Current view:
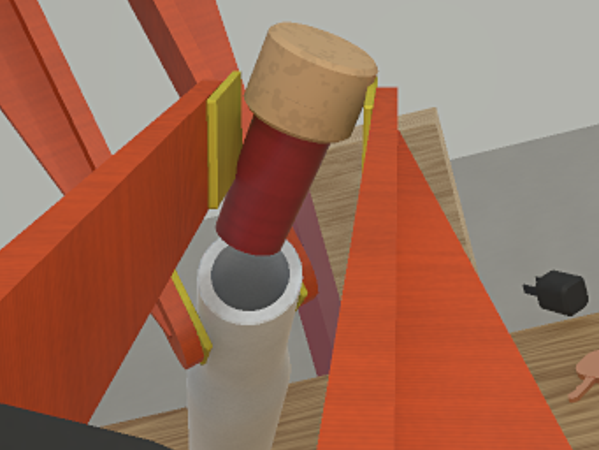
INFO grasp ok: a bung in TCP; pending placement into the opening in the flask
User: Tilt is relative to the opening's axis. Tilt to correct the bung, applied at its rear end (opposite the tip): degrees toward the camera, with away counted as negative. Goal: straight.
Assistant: 34°
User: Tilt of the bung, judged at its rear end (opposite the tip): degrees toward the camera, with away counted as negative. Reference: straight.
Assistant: -34°
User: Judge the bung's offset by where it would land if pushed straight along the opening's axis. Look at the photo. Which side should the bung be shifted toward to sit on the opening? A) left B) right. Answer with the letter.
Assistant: B
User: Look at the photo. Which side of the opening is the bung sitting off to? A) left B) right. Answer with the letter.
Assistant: A
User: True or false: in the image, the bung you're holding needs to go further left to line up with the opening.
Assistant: False
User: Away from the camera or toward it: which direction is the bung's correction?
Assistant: Toward the camera.
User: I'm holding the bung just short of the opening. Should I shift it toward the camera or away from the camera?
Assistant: I should shift it toward the camera.
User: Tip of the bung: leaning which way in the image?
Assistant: Left
